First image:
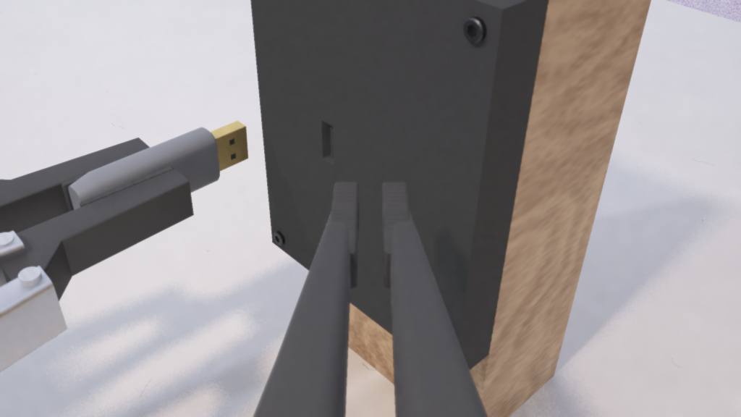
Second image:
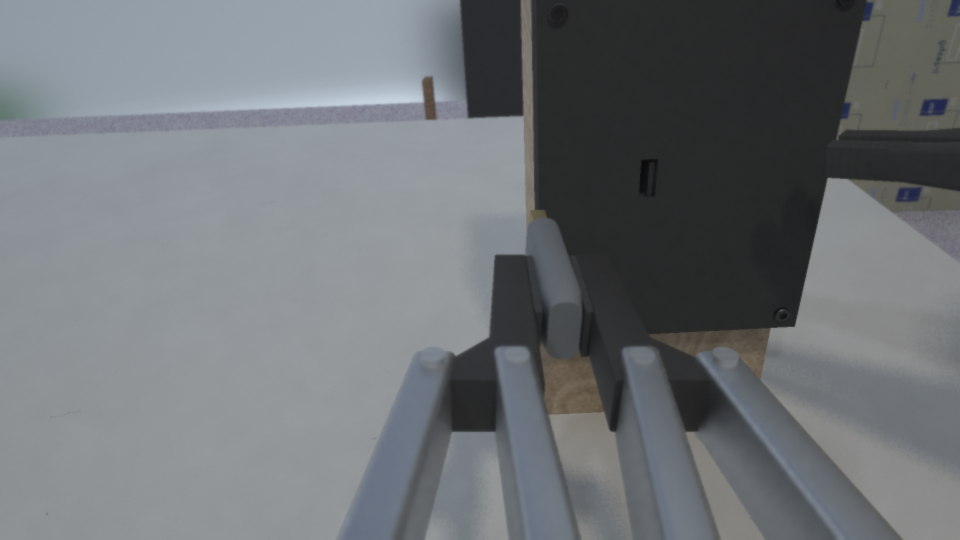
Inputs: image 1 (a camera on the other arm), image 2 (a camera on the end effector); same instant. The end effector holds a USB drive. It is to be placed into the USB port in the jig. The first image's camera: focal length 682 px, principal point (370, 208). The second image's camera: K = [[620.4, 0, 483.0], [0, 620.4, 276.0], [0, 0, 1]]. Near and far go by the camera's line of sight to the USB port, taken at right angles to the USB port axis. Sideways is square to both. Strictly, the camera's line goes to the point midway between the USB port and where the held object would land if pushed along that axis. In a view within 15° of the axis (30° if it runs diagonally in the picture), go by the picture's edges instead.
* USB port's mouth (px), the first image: (327, 143)
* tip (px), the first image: (243, 139)
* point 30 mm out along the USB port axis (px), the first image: (236, 183)
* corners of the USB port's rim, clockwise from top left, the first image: (321, 120), (333, 126), (333, 165), (322, 158)
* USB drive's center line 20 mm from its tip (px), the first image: (187, 163)
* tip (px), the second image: (536, 228)
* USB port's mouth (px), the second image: (648, 179)
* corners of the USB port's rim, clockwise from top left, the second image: (641, 159), (658, 158), (654, 199), (638, 200)
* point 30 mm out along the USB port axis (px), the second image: (677, 220)
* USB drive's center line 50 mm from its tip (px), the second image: (561, 322)
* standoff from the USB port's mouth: 0.006 m
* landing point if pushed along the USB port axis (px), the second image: (534, 220)
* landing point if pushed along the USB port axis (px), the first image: (260, 132)

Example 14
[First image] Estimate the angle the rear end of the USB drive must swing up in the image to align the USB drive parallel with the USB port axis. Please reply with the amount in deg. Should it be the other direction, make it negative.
1

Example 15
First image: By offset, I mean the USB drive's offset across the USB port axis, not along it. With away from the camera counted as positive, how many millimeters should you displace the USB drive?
-33 mm

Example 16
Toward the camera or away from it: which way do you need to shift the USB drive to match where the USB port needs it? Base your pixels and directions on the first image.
Toward

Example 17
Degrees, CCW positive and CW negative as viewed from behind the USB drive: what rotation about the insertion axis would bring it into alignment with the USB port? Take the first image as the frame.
4°

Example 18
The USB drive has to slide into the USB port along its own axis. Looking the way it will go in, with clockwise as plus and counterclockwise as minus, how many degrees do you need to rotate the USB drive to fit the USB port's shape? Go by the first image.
-4°
